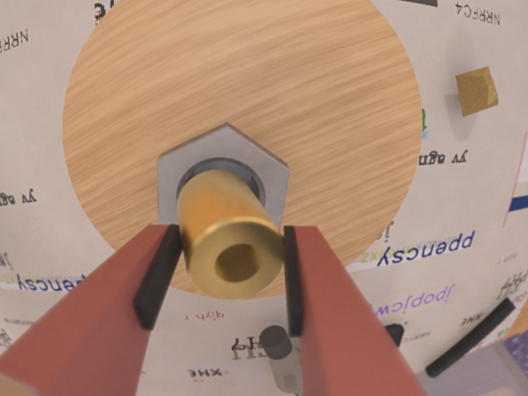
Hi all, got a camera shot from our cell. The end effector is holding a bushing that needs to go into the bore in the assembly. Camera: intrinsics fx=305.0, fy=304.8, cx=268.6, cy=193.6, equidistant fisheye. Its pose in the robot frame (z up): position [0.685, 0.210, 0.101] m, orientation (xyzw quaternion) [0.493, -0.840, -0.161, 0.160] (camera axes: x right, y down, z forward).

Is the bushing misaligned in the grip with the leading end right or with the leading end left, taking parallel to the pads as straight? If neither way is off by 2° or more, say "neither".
left
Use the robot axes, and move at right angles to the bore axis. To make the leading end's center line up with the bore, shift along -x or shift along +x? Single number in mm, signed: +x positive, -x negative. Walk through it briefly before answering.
Move right ≈ 1.4 mm, along [-0.59, -0.81, 0.00]
Move farther from the camera ≈ -0.1 mm, along [-0.81, 0.59, 0.00]
x: 1.4 × -0.59 + -0.1 × -0.81 = -0.7 mm
=> -0.7
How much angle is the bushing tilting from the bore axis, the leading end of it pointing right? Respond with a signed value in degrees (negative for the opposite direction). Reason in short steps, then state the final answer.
Leading end at (215, 206)
20 mm back along its center line: (232, 247)
If it were straight, that would be at (211, 249)
The difference has a component of 20.7 px right
At about 4.71 px/mm, that's 20.7 / 4.71 = 4.4 mm
Its rear end leans asin(4.4 / 20) = 13° that way, so its leading end points left
=> -13
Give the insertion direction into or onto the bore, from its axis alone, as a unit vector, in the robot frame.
[0.00, 0.00, -1.00]
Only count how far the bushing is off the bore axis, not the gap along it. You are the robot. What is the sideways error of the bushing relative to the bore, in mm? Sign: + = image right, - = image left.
-1.4 mm
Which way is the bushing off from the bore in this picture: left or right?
left
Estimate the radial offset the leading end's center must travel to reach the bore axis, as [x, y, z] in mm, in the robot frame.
[-0.7, -1.2, 0.0]
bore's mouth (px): (220, 200)
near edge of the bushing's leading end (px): (218, 169)
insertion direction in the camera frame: [-0.11, -0.43, 0.90]
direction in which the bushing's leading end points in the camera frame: [-0.33, -0.41, 0.85]
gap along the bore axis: 3.4 mm
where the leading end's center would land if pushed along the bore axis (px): (215, 200)
